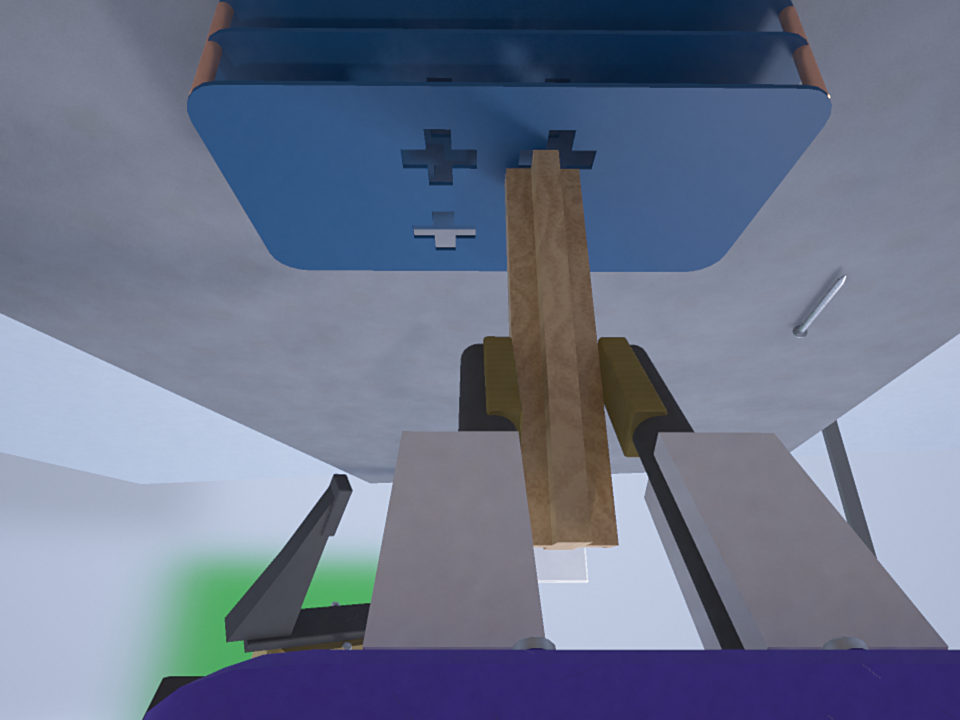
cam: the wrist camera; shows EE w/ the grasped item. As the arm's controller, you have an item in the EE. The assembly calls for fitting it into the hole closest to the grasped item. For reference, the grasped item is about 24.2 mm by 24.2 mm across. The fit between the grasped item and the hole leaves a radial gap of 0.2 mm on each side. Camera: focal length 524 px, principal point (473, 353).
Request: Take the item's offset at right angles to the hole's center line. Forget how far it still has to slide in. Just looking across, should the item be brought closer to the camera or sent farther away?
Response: closer

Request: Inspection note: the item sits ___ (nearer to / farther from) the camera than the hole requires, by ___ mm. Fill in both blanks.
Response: Farther from, 5.2 mm

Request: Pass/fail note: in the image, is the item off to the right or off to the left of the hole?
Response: Off to the left

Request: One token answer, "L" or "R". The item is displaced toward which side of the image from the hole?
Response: L
